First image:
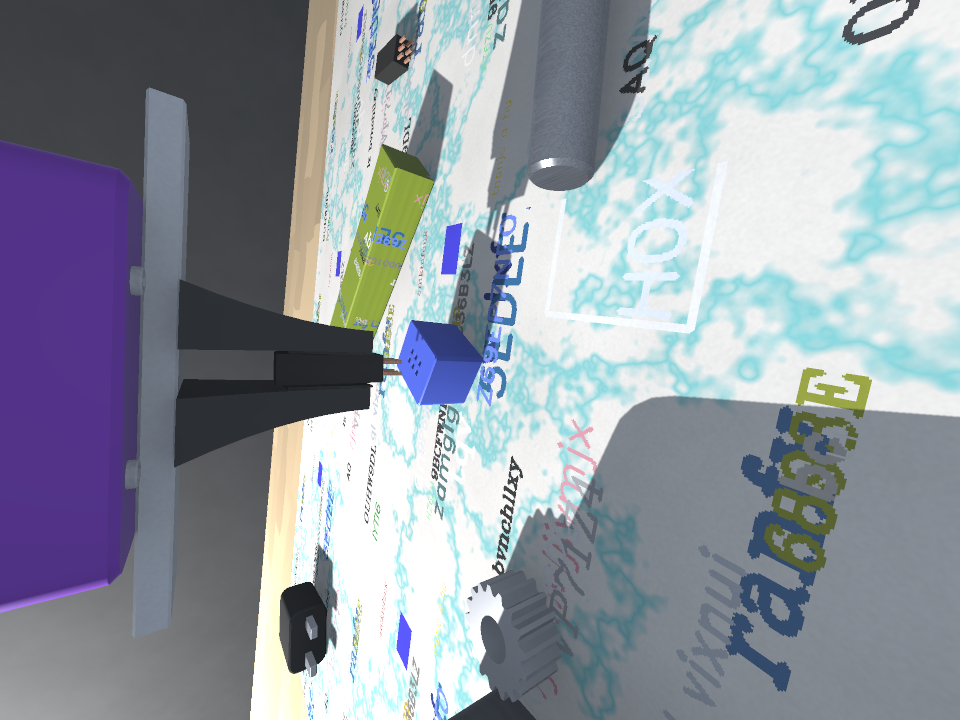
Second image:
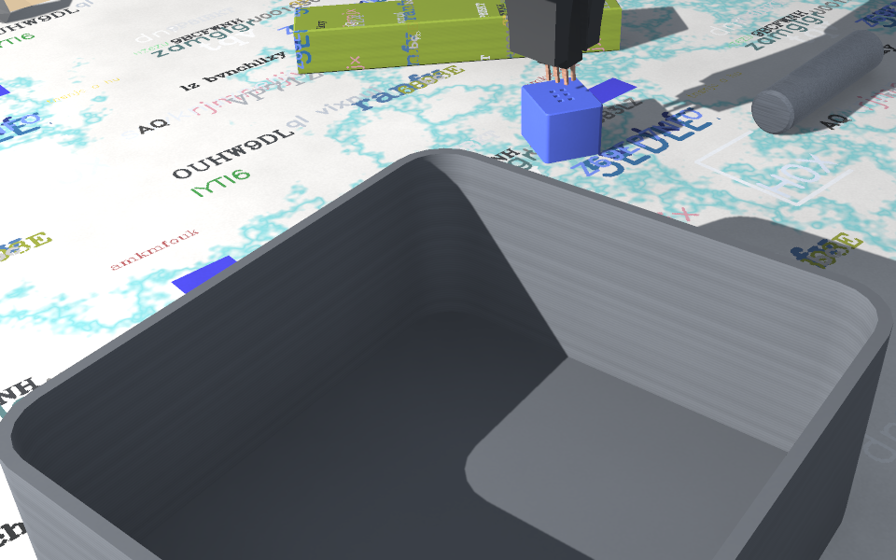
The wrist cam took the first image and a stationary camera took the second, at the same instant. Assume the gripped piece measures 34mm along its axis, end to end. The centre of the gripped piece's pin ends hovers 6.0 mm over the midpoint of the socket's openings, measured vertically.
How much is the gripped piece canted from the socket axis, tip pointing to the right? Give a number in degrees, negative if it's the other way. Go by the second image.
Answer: 5
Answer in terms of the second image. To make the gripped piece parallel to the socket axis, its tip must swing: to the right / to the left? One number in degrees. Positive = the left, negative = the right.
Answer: 5
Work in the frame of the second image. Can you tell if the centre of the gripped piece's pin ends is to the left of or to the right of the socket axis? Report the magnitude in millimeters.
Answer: 0.2 mm left
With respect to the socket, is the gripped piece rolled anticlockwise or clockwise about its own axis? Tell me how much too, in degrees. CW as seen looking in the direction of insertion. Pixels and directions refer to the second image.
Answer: 30 deg anticlockwise
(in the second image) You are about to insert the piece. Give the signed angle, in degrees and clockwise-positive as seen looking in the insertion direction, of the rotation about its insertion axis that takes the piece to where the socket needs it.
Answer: +30°
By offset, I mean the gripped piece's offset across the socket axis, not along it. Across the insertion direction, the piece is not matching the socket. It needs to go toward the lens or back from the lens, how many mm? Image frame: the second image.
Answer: Back from the lens, 2.0 mm.
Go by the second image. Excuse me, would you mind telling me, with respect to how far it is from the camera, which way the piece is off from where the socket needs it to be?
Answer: Too near the camera
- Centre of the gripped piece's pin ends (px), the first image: [397, 366]
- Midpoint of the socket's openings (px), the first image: [414, 361]
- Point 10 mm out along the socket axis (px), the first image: [384, 360]
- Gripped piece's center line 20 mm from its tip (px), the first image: [329, 367]
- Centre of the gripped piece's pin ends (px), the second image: [561, 80]
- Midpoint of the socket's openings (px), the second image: [561, 94]
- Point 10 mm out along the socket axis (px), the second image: [562, 65]
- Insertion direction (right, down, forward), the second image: [0.04, 0.82, 0.57]
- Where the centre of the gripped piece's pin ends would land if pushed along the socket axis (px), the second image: [560, 97]
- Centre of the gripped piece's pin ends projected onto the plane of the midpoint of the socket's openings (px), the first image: [415, 366]
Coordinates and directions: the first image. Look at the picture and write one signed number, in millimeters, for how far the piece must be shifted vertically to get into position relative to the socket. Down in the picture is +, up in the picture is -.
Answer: -1.8 mm
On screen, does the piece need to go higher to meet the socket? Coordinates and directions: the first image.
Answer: Yes
